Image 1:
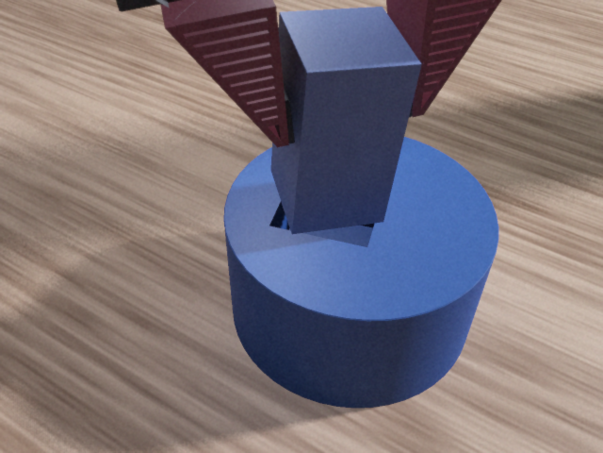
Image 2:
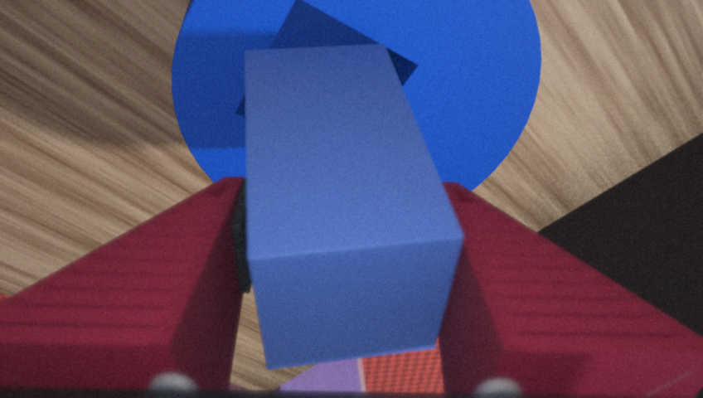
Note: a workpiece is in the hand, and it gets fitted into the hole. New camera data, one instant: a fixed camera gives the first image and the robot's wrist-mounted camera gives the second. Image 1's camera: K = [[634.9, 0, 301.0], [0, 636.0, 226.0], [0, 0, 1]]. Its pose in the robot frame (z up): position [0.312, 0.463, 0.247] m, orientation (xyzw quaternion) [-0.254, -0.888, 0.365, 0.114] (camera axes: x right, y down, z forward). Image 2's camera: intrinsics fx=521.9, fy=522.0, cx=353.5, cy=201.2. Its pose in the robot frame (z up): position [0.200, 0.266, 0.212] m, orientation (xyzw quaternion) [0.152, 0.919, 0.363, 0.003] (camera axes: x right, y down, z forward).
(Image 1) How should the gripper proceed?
Tilt the workpiece's rear end 3° left, pivoting on its tip. Turn it 31° clockwise, as seen from its rear end. Move the workpiece 1.8 mm right and 2.1 mm to the far side. Then slide it straight in.
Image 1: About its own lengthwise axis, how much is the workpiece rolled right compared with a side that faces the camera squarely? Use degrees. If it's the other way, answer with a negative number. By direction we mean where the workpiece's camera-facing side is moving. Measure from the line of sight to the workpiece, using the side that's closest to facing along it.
+21
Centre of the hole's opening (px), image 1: (330, 203)
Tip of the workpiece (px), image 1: (325, 195)
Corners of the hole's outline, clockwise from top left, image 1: (297, 164), (386, 182), (367, 247), (269, 225)
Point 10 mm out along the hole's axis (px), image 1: (331, 181)
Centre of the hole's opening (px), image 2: (325, 89)
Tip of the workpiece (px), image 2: (317, 105)
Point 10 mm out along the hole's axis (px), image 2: (328, 111)
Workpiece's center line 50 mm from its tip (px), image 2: (346, 263)
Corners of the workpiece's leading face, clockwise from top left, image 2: (244, 50), (384, 43), (376, 151), (258, 160)
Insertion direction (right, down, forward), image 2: [-0.11, -0.67, 0.74]
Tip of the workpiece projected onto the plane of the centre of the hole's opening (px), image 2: (315, 94)
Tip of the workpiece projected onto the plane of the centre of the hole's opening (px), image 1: (324, 207)
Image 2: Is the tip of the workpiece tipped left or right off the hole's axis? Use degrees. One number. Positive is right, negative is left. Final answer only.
-3
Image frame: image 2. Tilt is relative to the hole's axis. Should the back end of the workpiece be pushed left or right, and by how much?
Left, 3°
